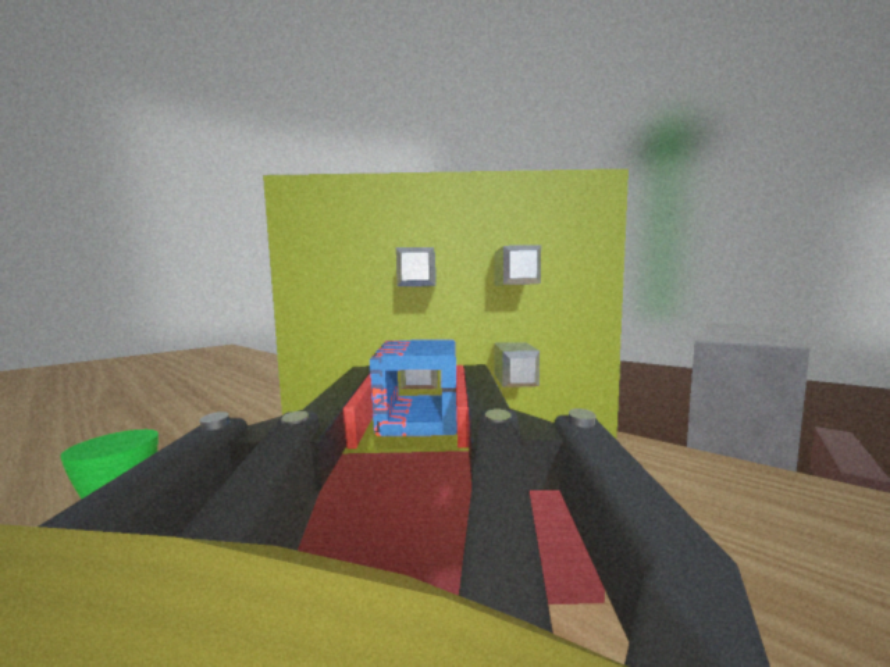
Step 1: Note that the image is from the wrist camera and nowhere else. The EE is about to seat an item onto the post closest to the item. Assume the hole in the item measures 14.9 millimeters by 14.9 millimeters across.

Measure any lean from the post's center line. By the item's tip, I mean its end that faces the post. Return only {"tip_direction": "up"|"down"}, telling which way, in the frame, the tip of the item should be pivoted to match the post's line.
{"tip_direction": "down"}

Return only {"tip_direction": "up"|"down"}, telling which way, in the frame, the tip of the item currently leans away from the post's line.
{"tip_direction": "up"}

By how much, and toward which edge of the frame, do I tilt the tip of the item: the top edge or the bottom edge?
4.4° toward the bottom edge

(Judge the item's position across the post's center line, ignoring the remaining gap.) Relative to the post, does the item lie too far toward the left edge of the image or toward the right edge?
It lies too far toward the right edge.

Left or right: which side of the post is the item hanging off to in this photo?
right
